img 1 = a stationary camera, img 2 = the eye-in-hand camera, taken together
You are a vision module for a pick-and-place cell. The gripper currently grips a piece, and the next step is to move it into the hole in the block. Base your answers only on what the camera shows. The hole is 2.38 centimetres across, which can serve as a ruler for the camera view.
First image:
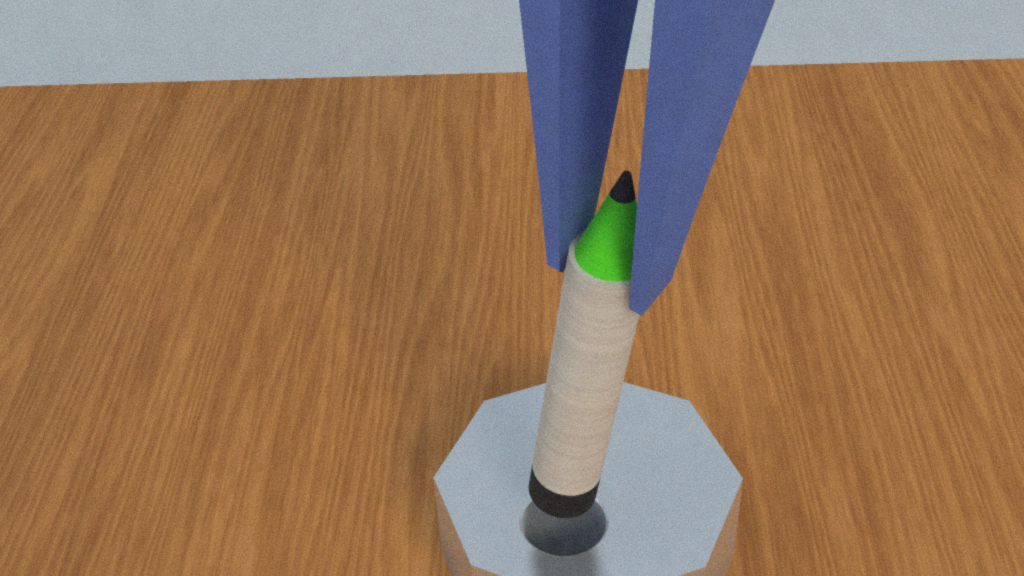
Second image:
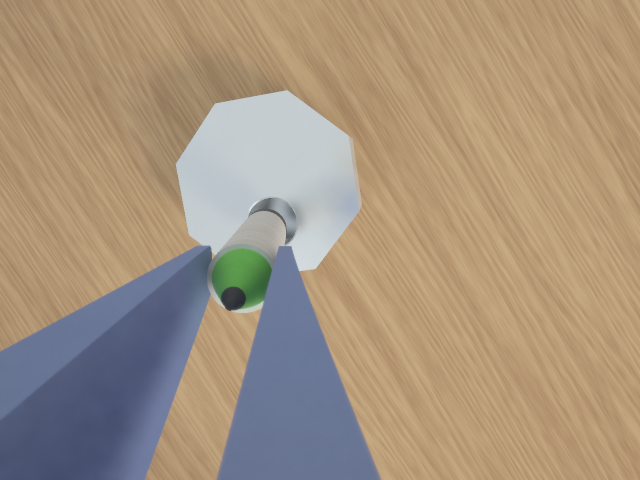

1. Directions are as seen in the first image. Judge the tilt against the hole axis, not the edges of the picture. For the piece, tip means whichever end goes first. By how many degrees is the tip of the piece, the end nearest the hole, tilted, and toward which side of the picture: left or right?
7.7° to the left
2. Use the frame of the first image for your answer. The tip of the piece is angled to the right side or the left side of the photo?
It is angled to the left side.
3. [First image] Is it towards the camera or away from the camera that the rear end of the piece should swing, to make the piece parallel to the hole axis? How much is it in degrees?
away, 5.5°
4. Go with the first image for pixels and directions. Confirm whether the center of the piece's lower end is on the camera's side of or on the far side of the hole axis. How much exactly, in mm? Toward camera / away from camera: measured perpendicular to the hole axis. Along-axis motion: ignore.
camera's side, 0.9 mm
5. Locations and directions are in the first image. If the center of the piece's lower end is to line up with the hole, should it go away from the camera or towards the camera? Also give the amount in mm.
away, 0.9 mm
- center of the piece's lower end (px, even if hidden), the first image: (562, 491)
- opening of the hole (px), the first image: (563, 520)
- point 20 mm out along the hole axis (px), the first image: (562, 472)
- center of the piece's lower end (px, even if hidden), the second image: (265, 229)
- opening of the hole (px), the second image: (271, 223)
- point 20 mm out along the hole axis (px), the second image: (261, 229)
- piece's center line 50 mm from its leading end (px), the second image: (255, 250)
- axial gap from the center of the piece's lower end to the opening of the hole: 13.1 mm
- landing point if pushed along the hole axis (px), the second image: (272, 225)
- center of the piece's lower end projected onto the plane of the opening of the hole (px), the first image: (562, 522)
